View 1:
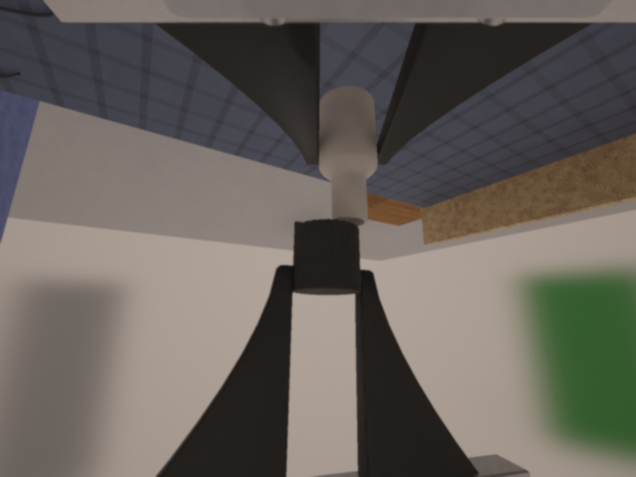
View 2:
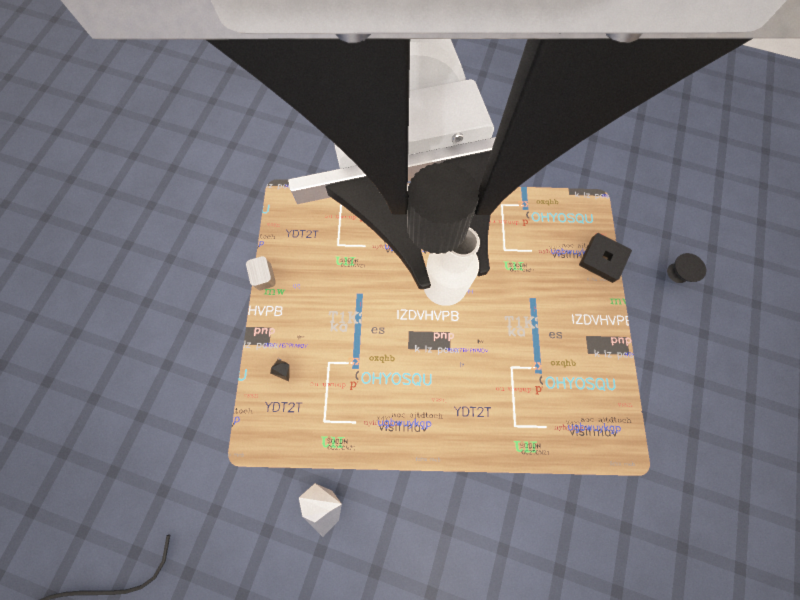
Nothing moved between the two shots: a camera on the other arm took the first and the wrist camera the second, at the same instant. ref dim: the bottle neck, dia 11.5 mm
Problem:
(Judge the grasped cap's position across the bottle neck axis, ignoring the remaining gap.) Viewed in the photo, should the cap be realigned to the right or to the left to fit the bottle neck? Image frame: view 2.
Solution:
Right
